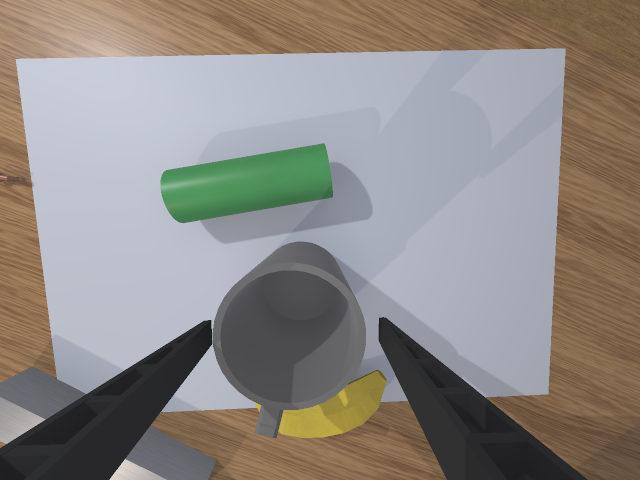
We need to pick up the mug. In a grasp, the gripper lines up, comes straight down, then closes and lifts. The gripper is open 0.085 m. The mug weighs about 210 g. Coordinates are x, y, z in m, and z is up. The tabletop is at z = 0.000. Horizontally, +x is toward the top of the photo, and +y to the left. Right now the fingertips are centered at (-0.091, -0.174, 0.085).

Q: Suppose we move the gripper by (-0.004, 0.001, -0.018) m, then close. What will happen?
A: It's held firmly, and lifts cleanly.
